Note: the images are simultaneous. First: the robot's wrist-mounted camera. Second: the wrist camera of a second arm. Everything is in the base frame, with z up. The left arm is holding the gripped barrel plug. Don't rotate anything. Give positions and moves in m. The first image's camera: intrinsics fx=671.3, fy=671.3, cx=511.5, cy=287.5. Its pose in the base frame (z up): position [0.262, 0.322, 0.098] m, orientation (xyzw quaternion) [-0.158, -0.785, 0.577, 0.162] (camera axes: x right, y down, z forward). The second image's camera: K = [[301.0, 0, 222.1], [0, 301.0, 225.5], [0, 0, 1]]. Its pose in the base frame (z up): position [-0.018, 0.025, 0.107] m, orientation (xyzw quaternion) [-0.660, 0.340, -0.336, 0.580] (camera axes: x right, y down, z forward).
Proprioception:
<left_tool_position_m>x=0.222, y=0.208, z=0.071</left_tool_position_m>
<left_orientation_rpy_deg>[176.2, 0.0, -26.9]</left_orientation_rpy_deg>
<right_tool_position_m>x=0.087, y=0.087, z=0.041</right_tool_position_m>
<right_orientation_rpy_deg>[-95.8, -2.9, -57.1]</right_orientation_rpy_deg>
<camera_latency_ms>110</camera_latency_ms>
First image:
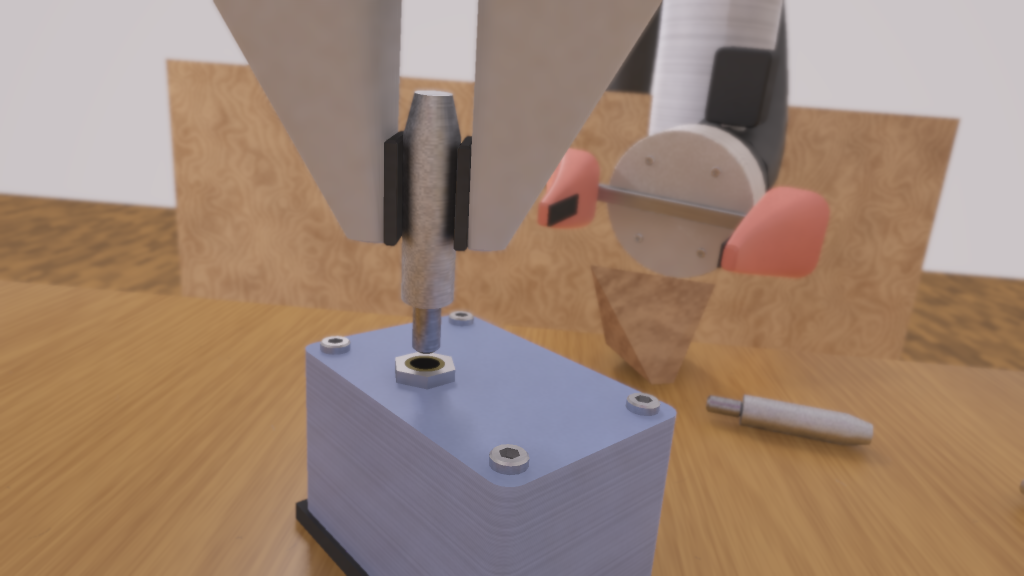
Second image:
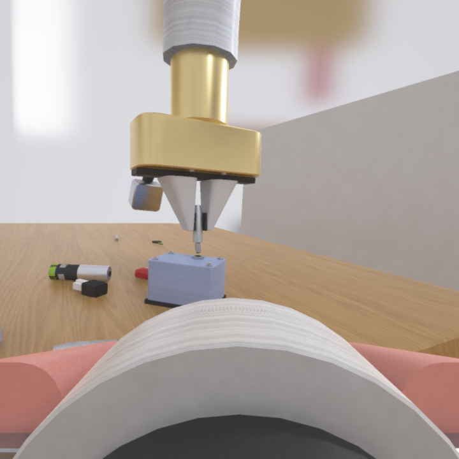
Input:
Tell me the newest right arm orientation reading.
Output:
[-95.8, -2.9, -57.1]
